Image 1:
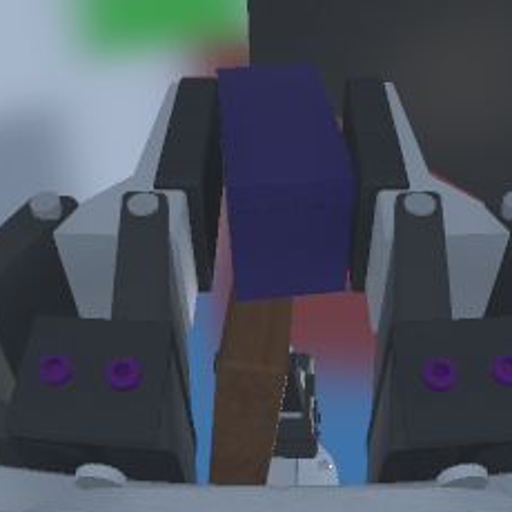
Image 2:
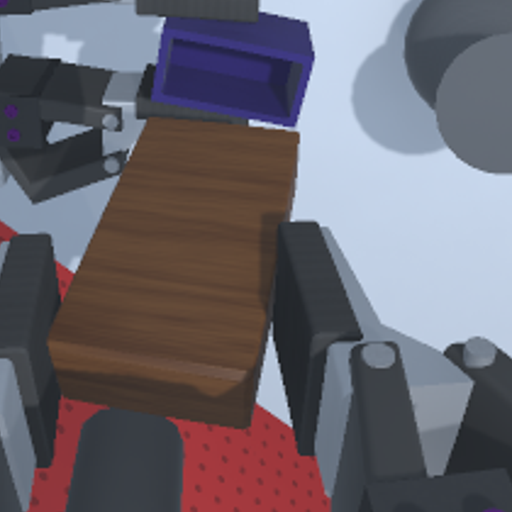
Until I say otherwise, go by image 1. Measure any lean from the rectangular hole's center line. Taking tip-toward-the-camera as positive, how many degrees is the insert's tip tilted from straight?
-8 degrees

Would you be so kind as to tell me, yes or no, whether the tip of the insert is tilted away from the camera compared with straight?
Yes

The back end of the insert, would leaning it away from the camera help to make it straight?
Yes

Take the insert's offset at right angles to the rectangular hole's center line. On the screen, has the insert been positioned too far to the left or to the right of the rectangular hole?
It has been positioned too far to the left.

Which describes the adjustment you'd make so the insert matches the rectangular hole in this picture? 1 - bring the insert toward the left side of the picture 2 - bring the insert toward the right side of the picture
2

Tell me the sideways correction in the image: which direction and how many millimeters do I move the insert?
Right, 5 mm

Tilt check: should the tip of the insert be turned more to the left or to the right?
left

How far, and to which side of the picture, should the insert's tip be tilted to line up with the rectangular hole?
7° to the left

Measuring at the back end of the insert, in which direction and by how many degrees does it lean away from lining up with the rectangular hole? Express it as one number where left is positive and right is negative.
+7°
